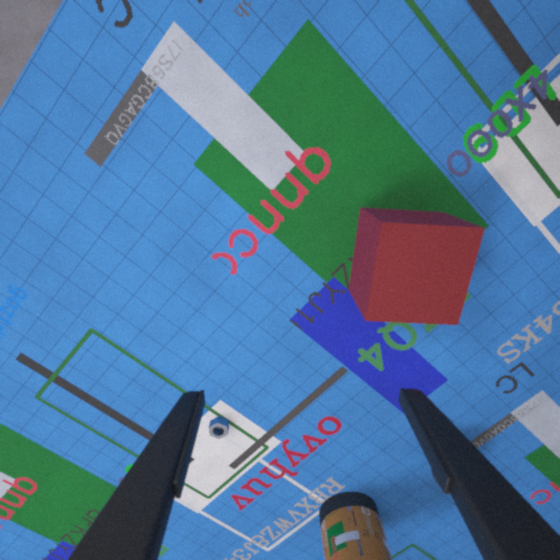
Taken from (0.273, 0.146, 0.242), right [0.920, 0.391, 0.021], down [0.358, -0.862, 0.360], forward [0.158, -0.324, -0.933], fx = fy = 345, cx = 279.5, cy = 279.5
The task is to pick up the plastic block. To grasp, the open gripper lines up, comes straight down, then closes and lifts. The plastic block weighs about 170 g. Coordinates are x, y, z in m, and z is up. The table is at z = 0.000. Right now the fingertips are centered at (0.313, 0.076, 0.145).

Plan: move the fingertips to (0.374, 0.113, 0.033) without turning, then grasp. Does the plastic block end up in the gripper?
No.

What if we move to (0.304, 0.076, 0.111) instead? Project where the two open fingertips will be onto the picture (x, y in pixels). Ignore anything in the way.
(198, 336) and (353, 335)

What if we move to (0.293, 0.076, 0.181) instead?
(93, 474) and (376, 469)

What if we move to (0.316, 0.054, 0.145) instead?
(193, 446) and (375, 443)

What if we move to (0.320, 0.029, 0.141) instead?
(184, 483) and (350, 480)

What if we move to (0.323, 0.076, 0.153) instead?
(227, 422) and (432, 419)

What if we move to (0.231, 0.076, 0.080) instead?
(67, 253) and (207, 253)

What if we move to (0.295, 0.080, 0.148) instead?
(154, 376) and (359, 374)

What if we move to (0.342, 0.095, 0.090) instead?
(294, 309) and (430, 308)
